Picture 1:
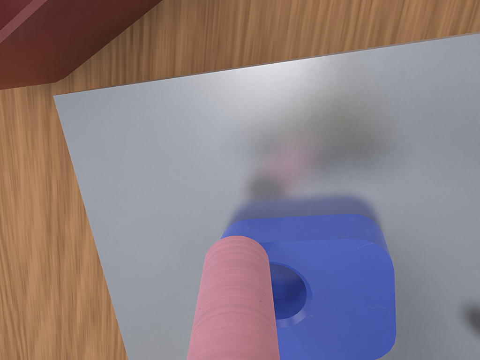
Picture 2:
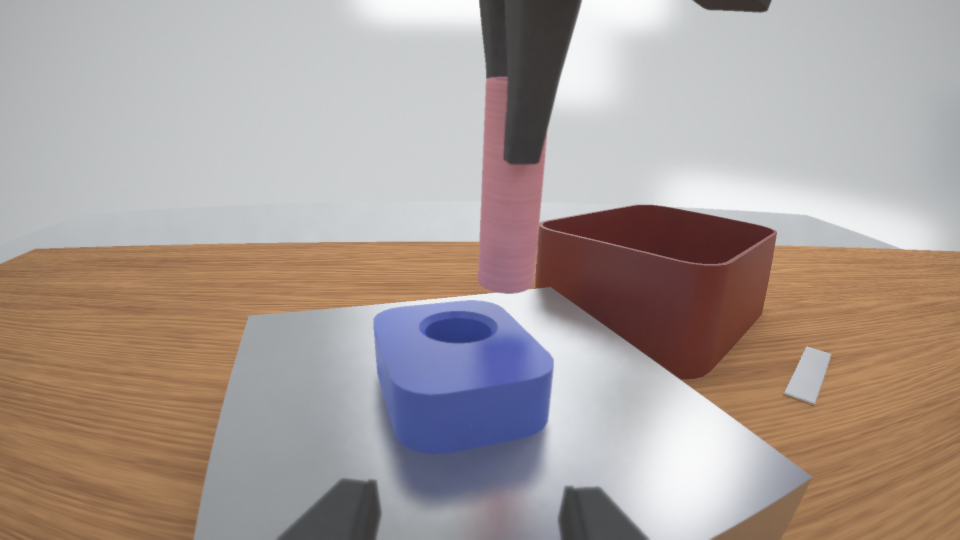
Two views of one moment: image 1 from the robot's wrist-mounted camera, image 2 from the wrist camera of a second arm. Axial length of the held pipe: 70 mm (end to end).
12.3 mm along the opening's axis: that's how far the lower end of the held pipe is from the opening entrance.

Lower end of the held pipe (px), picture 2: (505,279)
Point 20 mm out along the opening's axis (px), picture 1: (265,335)
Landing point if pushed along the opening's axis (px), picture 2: (504,311)
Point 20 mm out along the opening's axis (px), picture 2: (458,269)
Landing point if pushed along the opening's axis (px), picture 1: (244,245)
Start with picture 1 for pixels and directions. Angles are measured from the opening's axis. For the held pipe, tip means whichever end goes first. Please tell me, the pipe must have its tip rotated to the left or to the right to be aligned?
To the right.
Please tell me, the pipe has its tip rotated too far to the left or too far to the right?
Too far to the left.
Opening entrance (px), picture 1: (273,295)
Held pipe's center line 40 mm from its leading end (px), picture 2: (513,171)
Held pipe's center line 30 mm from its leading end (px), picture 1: (234,333)
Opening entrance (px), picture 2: (458,325)
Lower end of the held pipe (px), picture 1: (236,264)
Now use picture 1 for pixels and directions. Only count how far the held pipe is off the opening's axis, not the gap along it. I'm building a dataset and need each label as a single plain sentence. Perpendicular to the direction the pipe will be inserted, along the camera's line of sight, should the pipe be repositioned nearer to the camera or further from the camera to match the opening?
It should be repositioned further from the camera.
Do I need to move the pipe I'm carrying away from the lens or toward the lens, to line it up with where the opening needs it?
I need to move it away from the lens.
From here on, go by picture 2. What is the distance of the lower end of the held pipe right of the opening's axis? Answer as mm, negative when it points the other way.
16.2
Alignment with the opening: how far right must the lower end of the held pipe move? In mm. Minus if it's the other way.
-16.2
